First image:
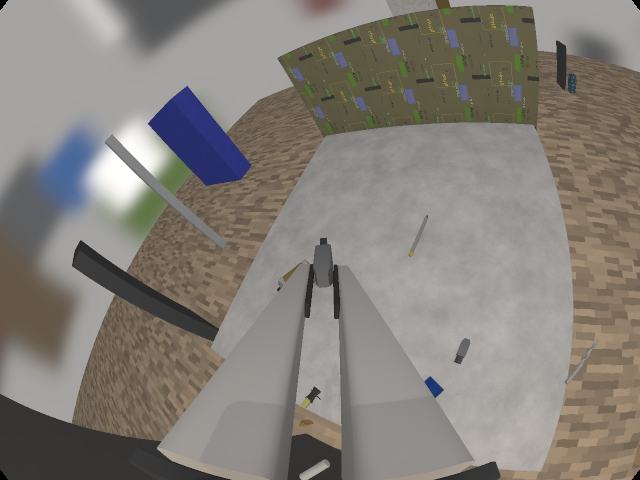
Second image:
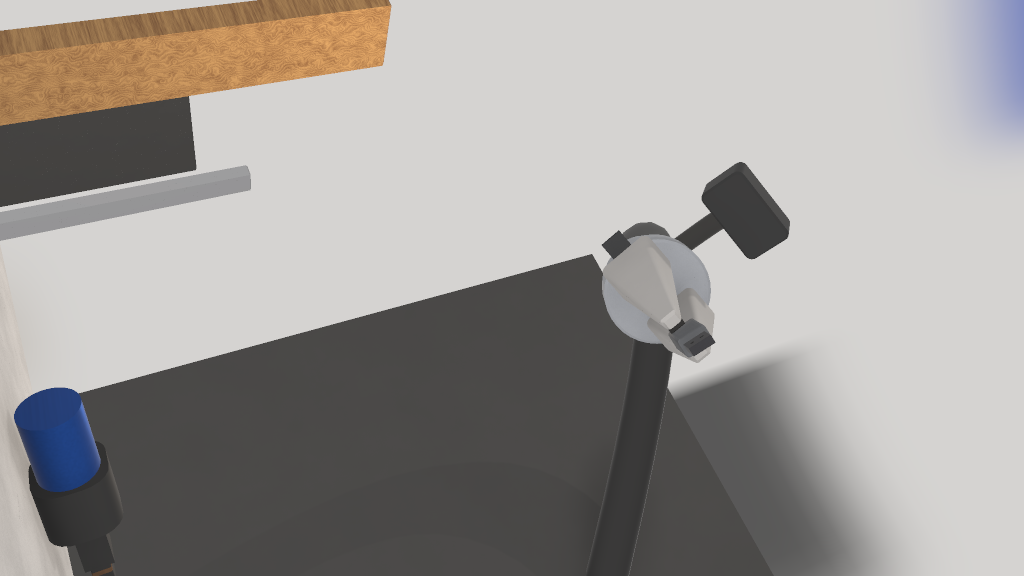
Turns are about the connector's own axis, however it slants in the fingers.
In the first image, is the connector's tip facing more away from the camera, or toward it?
away
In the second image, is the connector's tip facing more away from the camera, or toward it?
toward
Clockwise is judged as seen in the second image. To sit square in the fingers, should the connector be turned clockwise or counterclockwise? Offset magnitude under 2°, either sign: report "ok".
counterclockwise
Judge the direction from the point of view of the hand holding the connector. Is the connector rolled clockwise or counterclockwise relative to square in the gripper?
counterclockwise
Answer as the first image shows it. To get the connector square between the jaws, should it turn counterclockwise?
no
